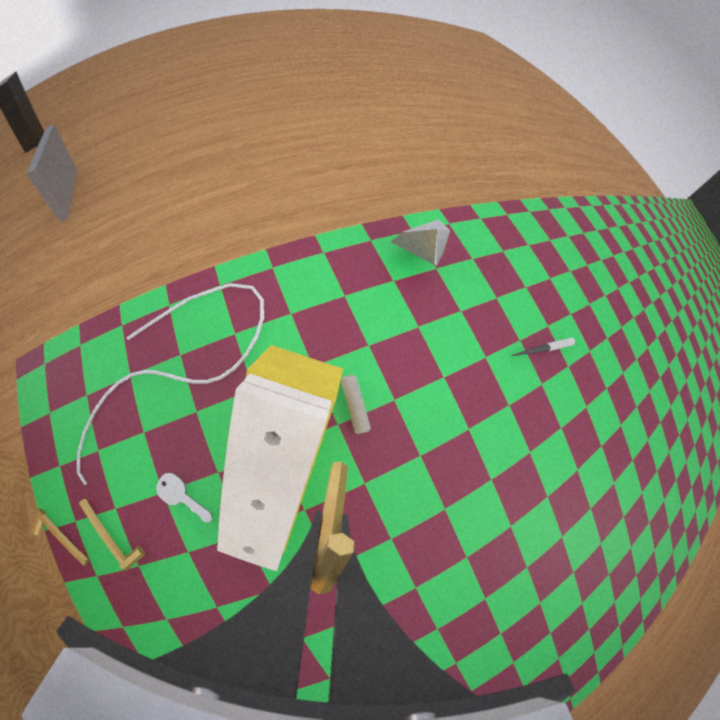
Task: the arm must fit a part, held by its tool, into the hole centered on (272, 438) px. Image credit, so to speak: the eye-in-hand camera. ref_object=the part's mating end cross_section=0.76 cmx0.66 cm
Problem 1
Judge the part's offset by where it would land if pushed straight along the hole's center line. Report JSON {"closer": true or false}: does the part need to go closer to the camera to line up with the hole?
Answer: {"closer": true}
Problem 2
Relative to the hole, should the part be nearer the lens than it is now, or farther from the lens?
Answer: Nearer
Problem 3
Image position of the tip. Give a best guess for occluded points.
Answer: (339,467)
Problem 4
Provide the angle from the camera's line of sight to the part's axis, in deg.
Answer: 39 deg
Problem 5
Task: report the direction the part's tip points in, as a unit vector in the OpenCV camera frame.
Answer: [0.04, -0.34, 0.94]
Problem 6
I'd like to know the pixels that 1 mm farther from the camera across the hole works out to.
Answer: 1.8
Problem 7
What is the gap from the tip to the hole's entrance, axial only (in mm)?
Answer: 3.0 mm
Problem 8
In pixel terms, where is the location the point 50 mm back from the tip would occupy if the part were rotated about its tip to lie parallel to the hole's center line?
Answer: (325,564)
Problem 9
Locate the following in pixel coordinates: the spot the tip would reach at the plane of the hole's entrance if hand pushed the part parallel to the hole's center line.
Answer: (340,463)
